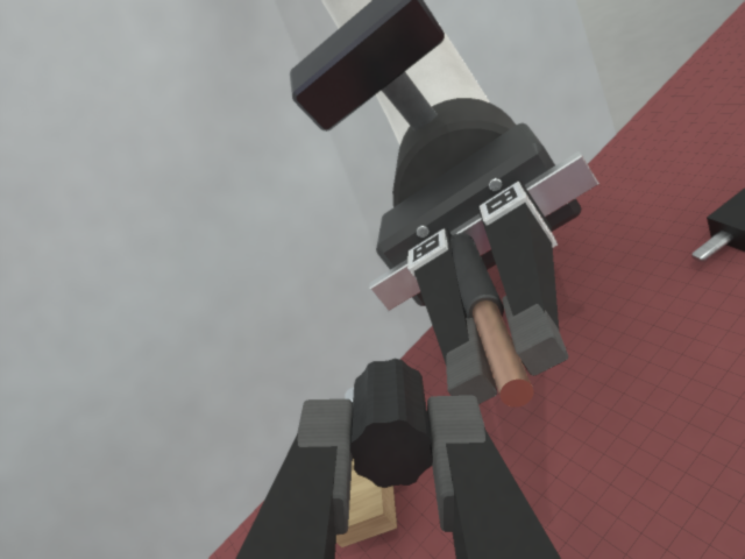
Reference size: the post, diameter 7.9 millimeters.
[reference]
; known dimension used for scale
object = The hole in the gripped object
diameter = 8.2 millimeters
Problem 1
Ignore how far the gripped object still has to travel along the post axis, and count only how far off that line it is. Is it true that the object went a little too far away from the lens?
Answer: No
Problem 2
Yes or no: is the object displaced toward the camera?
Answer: Yes
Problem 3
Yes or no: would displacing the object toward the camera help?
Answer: No
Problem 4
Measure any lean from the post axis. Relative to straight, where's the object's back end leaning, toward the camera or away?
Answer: It's leaning toward the camera.
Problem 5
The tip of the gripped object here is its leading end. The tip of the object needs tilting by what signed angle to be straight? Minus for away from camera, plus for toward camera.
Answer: +2°
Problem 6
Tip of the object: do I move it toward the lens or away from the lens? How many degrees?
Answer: Toward the lens, 2°
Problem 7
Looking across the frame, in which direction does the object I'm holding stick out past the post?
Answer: To the left.
